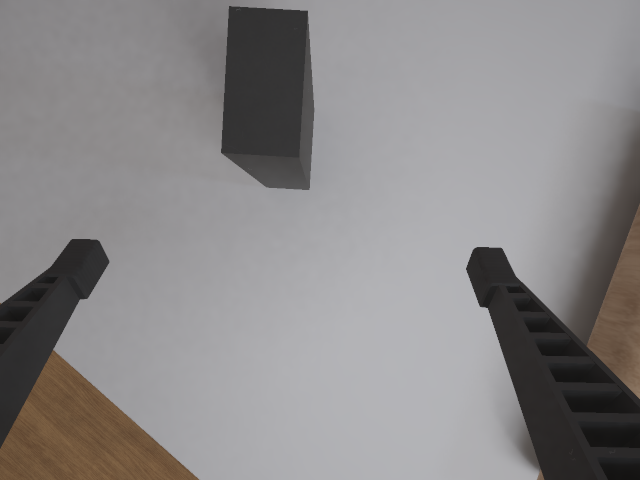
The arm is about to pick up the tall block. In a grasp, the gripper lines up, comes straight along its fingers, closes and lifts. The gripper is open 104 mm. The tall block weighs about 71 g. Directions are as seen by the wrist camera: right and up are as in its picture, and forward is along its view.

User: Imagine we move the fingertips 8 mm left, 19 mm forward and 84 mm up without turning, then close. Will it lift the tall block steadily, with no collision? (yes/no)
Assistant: yes

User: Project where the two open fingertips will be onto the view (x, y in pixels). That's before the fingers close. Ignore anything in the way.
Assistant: [114, 0] and [423, 5]
